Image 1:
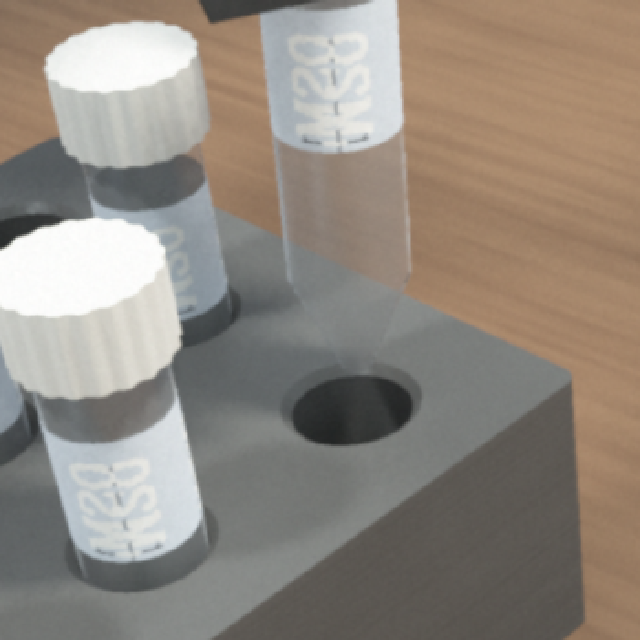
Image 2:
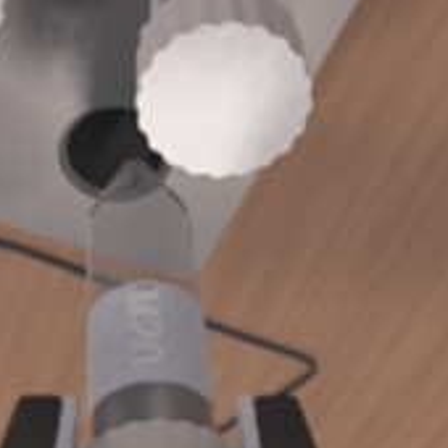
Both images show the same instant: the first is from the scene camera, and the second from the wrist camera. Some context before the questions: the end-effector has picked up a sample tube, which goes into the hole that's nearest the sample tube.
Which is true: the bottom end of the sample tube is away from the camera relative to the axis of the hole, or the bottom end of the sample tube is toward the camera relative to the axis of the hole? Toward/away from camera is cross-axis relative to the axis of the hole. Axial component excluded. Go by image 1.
away
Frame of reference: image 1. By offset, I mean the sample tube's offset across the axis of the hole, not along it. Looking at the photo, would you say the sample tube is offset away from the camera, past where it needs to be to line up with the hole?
Yes
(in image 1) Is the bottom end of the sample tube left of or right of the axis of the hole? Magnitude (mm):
2 mm right
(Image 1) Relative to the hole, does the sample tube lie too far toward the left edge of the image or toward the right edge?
It lies too far toward the right edge.
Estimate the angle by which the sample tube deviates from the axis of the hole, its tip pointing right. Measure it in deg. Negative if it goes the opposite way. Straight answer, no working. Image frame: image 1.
-3
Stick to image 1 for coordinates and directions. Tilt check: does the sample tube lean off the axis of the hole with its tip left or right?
left
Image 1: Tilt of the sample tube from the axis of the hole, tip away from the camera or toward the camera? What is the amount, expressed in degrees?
1° toward
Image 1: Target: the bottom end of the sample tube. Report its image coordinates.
[356, 364]
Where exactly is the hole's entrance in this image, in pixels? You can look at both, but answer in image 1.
[351, 402]
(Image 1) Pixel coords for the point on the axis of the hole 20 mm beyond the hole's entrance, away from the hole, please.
[334, 288]
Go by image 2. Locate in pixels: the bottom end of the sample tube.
[135, 169]
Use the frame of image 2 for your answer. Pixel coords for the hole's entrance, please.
[115, 155]
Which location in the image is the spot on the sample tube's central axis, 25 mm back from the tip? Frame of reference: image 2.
[141, 262]
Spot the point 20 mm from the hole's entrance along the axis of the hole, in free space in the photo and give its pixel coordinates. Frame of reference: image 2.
[114, 222]
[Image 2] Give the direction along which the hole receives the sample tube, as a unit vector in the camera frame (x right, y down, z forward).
[-0.01, -0.72, 0.70]
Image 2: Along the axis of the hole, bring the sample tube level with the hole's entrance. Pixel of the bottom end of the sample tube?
[135, 155]
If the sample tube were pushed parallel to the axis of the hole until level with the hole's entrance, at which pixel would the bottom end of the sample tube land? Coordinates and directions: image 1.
[360, 389]
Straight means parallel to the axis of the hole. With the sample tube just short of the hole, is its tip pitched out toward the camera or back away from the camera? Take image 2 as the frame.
Out toward the camera
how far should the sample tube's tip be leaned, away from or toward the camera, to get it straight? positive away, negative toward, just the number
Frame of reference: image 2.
+2°
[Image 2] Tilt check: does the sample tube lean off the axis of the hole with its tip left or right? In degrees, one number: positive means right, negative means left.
-2
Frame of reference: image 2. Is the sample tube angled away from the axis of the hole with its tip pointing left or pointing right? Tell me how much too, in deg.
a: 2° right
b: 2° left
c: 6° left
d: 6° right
b
